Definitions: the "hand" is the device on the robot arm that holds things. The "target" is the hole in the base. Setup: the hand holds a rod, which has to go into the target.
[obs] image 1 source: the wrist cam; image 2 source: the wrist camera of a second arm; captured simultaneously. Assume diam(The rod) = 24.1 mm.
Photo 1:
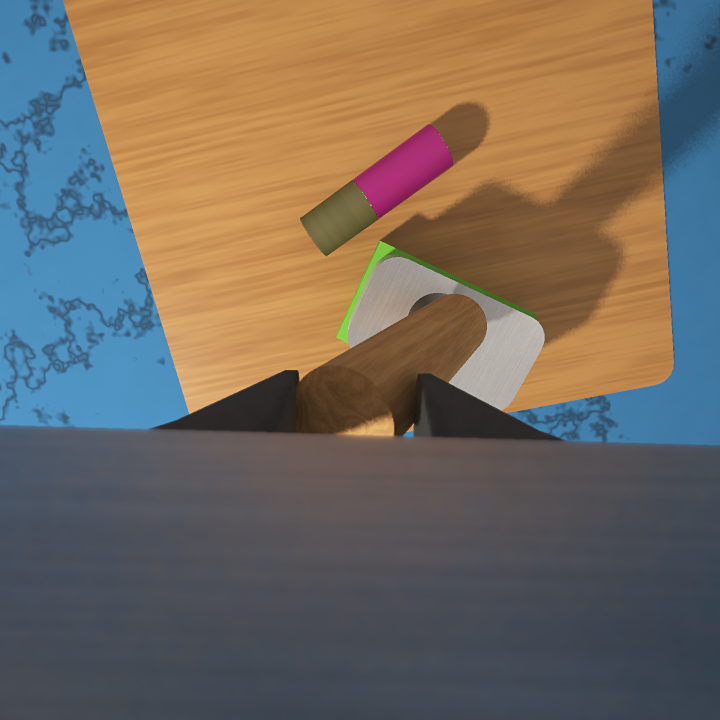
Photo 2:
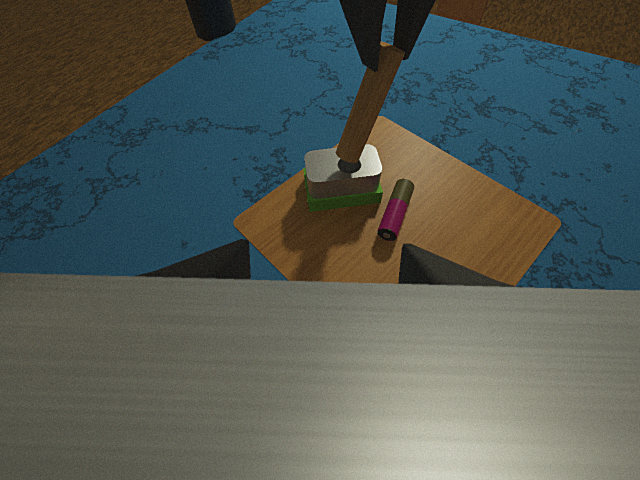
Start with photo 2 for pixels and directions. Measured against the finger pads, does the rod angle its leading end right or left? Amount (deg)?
24 degrees left
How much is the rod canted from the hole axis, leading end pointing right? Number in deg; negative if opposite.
-17
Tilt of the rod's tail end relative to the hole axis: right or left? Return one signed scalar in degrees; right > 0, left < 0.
17
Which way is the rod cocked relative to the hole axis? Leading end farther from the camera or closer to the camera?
closer
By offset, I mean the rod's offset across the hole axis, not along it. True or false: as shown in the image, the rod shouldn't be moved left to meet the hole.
True
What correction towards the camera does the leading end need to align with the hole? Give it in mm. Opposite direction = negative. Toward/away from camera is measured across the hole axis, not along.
-4
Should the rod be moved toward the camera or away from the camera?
away from the camera
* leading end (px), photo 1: (454, 325)
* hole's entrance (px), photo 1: (436, 322)
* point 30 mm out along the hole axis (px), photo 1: (449, 336)
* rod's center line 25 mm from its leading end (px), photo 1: (436, 340)
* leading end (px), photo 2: (347, 155)
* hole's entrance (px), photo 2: (349, 164)
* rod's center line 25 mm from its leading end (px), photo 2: (356, 132)
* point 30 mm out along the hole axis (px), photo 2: (350, 141)
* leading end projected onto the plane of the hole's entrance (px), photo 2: (346, 167)
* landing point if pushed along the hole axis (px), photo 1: (447, 318)
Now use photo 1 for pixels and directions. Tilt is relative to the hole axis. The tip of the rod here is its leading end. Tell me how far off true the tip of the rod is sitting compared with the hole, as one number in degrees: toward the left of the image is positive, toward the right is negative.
-24°
